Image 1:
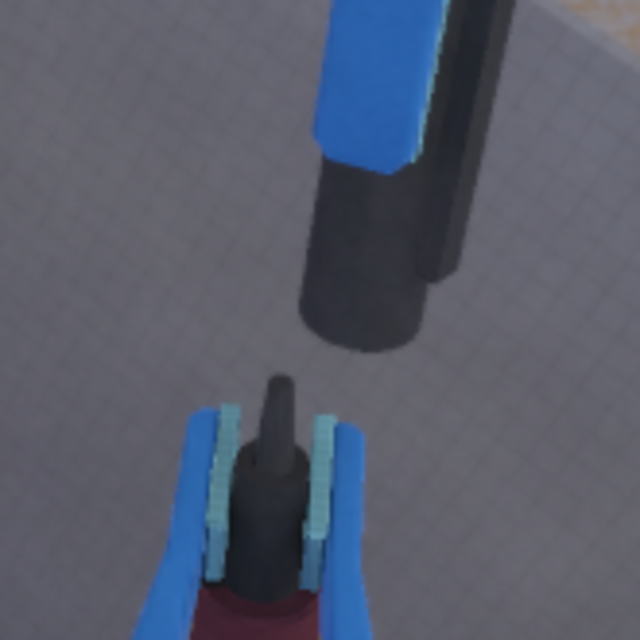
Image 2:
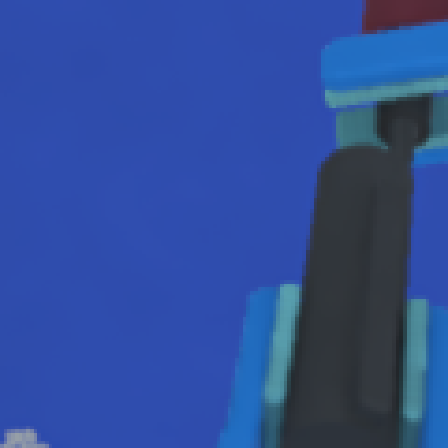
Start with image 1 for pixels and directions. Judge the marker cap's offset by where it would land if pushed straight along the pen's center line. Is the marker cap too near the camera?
No
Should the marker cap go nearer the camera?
Yes
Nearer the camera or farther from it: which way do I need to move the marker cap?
Nearer the camera.
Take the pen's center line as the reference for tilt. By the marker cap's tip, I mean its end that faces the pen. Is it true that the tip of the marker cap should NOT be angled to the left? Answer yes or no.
yes
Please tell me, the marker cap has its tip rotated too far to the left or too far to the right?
Too far to the left.
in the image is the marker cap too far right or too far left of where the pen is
too far right
